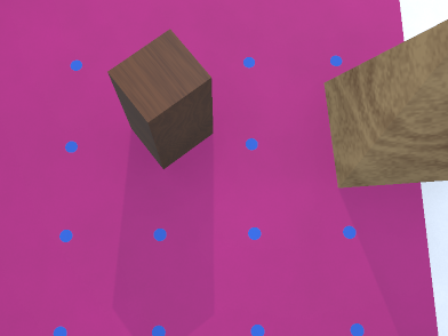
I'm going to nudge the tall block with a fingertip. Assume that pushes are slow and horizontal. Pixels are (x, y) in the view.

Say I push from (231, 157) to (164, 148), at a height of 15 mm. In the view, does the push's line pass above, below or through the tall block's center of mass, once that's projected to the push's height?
Below it

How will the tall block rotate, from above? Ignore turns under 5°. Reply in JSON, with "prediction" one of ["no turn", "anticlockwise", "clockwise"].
{"prediction": "clockwise"}
